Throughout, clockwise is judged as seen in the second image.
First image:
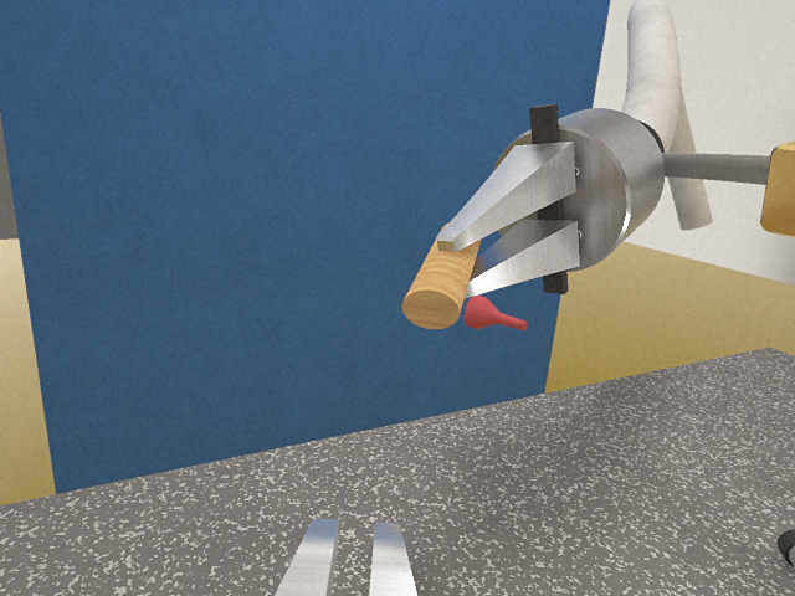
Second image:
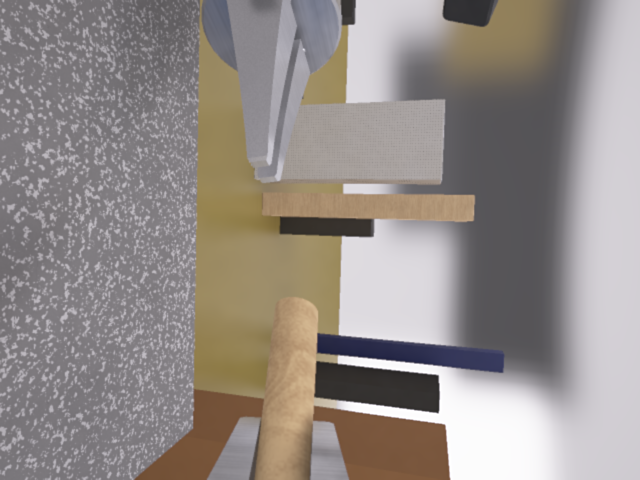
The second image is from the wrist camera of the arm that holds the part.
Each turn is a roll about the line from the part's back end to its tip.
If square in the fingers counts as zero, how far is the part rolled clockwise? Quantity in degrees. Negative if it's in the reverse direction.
-12.4

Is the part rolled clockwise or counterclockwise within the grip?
Counterclockwise
